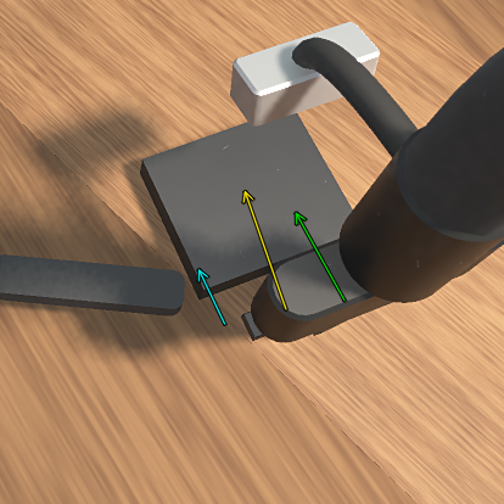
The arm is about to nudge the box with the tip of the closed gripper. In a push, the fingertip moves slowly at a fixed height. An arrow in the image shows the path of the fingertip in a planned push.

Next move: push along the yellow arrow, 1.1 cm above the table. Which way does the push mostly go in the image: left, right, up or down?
up

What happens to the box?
It slides along with almost no turn.
